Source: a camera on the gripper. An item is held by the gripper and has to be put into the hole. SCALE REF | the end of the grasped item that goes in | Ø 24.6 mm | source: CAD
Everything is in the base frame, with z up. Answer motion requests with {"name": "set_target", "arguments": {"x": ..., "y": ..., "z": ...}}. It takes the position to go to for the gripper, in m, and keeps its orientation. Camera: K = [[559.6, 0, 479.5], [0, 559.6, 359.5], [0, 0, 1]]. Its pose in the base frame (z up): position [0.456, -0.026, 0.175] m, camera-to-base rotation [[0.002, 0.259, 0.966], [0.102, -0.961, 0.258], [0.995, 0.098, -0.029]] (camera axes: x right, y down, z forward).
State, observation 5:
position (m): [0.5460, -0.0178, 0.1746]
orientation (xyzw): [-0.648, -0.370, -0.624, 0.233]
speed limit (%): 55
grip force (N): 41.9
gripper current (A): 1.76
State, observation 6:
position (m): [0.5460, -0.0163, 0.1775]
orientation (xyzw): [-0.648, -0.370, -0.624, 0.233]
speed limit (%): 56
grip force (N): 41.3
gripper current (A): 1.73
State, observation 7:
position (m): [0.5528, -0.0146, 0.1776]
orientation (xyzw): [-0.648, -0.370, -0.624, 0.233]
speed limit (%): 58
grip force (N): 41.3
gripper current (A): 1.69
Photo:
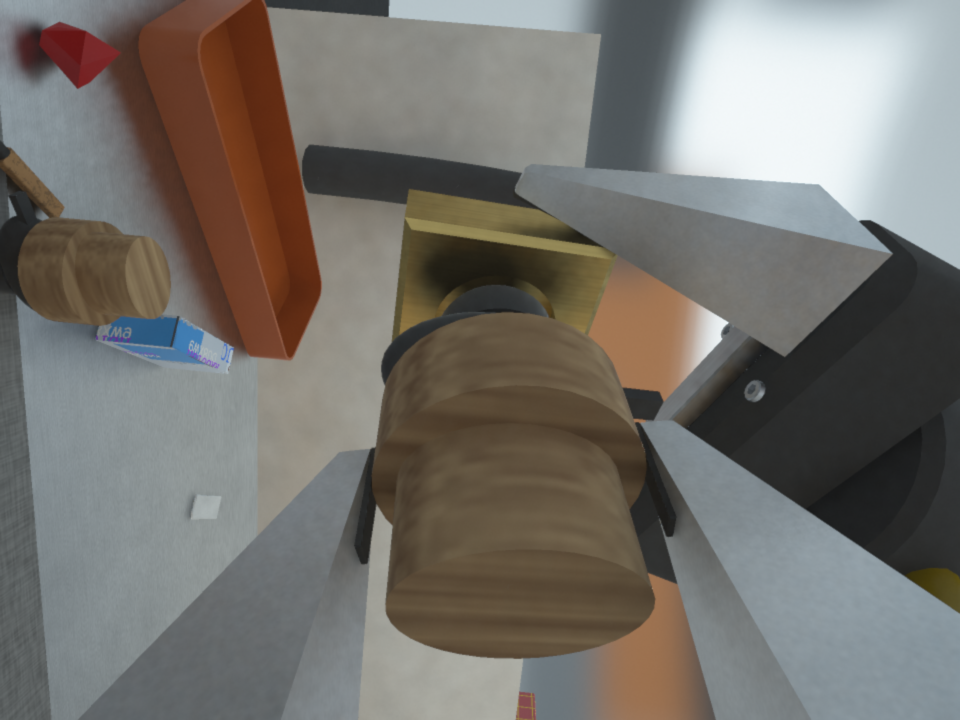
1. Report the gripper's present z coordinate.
0.1776
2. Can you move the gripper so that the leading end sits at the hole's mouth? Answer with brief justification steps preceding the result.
Now at [0.5528, -0.0146, 0.1776]
Move by [0.0040, 0.0017, 0.0001]
x: 0.5528 + 0.0040 = 0.5568
y: -0.0146 + 0.0017 = -0.0129
z: 0.1776 + 0.0001 = 0.1777
Final answer: {"name": "set_target", "arguments": {"x": 0.5568, "y": -0.0129, "z": 0.1777}}
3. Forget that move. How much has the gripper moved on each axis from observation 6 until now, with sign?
[0.0068, 0.0017, 0.0001]
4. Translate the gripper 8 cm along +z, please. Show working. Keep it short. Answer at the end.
Now at [0.5528, -0.0146, 0.1776]
Move by [0.0000, 0.0000, 0.0800]
x: 0.5528 + 0.0000 = 0.5528
y: -0.0146 + 0.0000 = -0.0146
z: 0.1776 + 0.0800 = 0.2576
Final answer: {"name": "set_target", "arguments": {"x": 0.5528, "y": -0.0146, "z": 0.2576}}
